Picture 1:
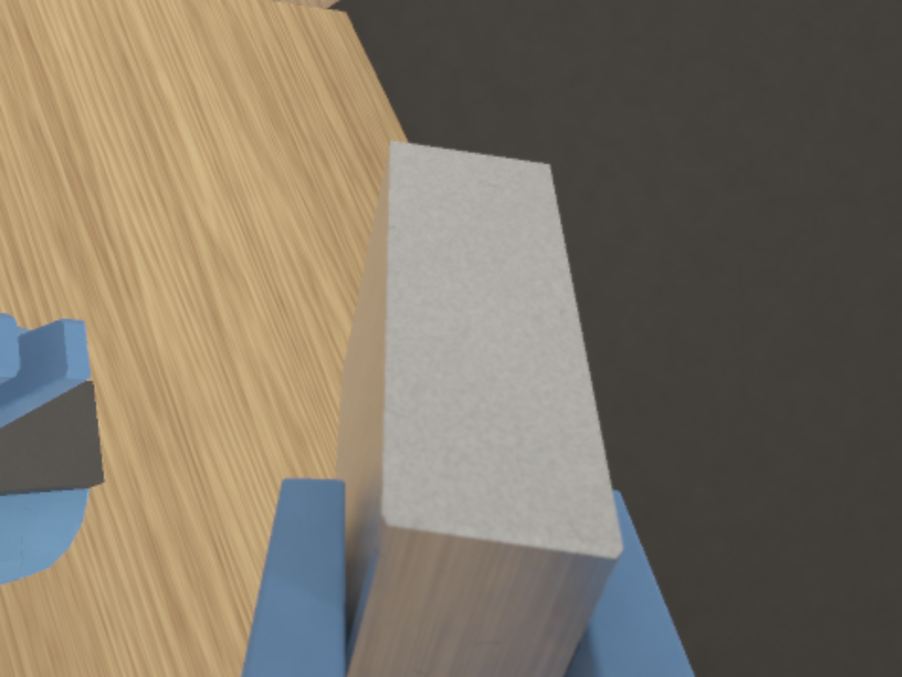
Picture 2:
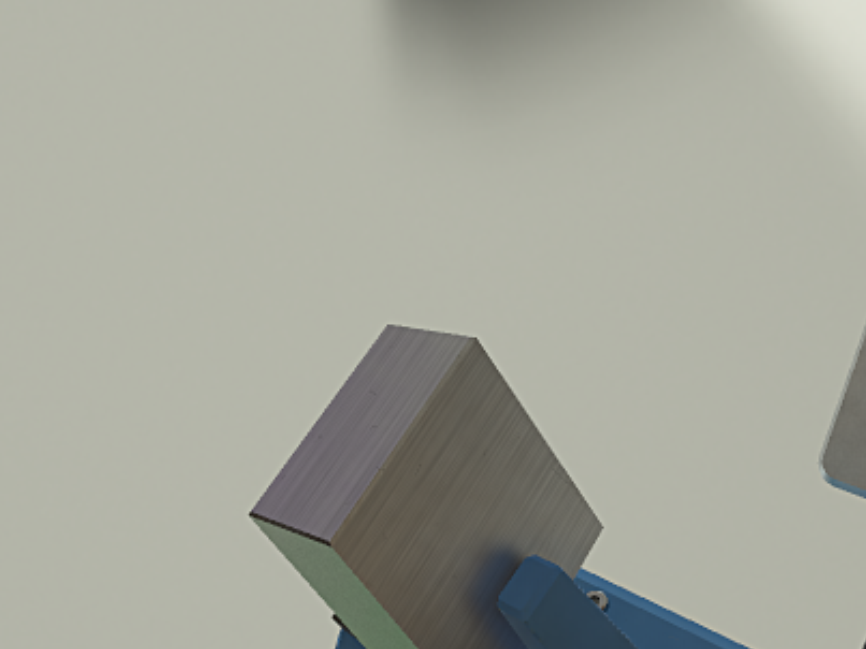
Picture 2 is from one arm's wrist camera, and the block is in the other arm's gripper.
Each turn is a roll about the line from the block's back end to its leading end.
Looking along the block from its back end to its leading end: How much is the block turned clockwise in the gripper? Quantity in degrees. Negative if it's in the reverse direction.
6
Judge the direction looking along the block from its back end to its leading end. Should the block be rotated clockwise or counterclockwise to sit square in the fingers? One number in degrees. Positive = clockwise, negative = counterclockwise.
-6
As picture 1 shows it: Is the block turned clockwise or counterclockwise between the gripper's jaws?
clockwise
